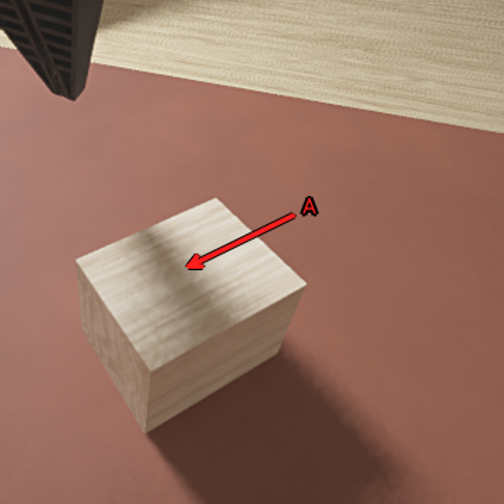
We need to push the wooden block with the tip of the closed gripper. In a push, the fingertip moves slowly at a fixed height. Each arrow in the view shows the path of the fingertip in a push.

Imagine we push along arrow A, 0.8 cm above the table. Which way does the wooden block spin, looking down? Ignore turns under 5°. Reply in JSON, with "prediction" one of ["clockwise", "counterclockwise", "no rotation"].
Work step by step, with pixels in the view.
The push goes from [293, 215] to [189, 266].
In the view, it goes mostly left.
The center of mass is at [182, 309]. Projected to the push's height, it's at [179, 327].
The push's line passes above the center of mass.
Pushing left, above the center of mass, turns it counterclockwise.
Answer: {"prediction": "counterclockwise"}
